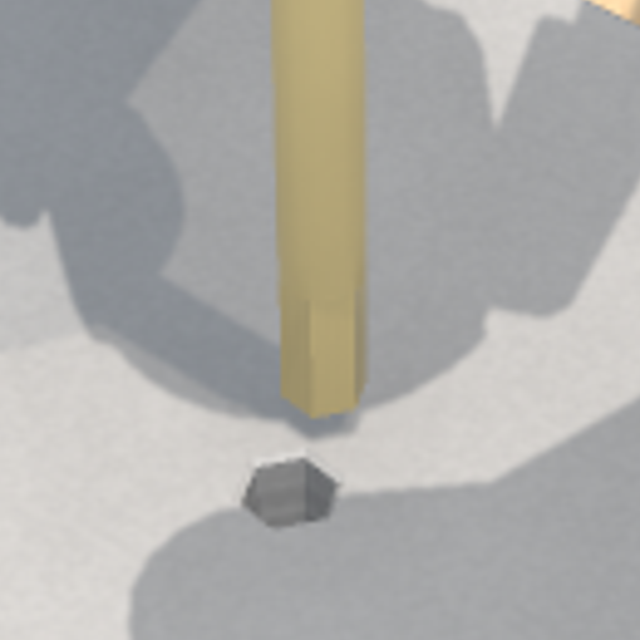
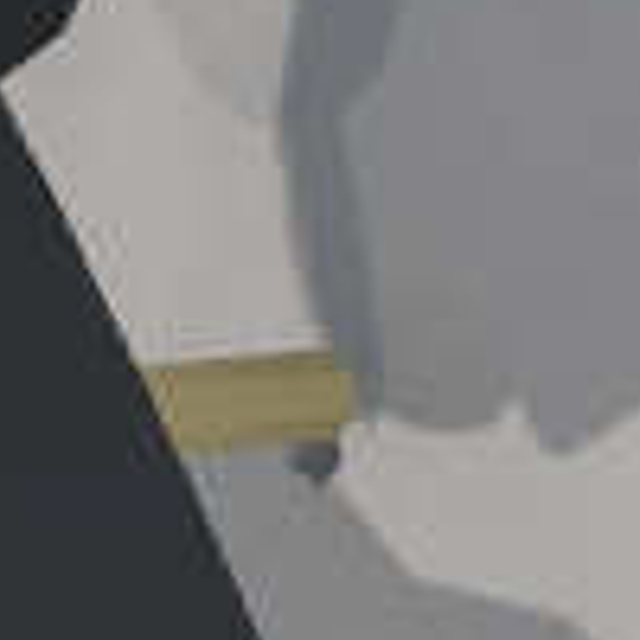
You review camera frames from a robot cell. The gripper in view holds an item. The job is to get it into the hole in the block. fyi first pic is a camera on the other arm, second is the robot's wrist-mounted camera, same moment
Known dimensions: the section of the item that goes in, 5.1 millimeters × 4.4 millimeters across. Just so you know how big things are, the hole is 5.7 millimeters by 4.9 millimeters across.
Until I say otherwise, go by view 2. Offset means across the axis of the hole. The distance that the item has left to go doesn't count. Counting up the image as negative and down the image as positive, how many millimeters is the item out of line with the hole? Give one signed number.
-2 mm
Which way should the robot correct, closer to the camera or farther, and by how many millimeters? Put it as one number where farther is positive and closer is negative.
+5 mm
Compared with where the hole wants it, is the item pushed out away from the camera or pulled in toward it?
Pulled in
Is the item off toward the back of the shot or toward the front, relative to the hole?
Toward the front
